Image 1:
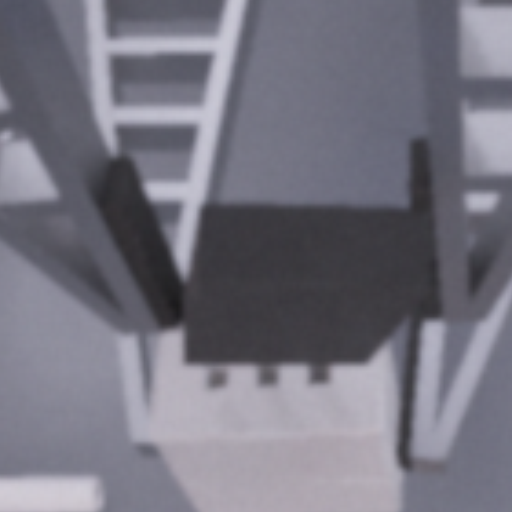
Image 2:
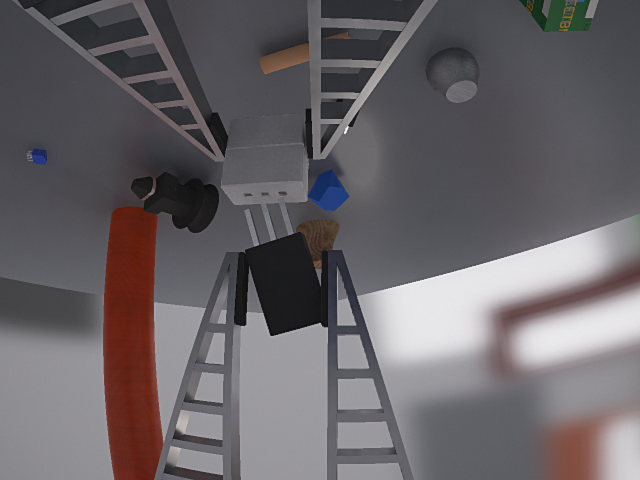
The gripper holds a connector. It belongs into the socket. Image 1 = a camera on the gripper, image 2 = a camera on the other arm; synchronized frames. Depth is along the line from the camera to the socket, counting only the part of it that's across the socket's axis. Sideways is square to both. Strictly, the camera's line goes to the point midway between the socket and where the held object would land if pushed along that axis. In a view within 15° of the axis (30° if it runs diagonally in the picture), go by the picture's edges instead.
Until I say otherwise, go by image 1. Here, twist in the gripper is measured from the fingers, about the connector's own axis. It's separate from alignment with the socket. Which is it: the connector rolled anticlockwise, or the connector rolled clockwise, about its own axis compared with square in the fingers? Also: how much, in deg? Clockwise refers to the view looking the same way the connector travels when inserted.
2 degrees anticlockwise

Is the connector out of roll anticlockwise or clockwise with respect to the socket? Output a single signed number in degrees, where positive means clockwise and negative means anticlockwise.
-4

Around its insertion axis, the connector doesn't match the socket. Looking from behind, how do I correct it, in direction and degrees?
Clockwise by 4°

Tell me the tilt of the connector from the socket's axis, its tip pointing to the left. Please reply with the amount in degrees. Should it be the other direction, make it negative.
10

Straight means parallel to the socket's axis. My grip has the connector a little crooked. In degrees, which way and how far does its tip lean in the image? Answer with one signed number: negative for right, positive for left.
10°

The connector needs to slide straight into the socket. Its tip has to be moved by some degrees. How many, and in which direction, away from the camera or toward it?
19 degrees, toward the camera.

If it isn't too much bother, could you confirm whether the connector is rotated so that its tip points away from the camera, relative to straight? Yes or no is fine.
Yes
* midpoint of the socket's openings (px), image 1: (267, 375)
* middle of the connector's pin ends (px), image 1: (261, 360)
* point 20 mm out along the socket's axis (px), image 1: (228, 271)
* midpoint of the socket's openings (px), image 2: (264, 194)
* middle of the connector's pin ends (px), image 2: (263, 204)
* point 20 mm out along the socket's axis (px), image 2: (260, 262)
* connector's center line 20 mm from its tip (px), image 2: (284, 272)
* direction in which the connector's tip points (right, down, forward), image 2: [-0.30, -0.95, 0.11]
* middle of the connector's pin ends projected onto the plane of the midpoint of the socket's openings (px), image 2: (264, 194)
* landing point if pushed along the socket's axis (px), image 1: (267, 374)

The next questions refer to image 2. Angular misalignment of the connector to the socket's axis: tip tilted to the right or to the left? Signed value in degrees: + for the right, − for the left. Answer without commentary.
-19

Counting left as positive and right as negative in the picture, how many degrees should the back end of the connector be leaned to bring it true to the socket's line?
19°
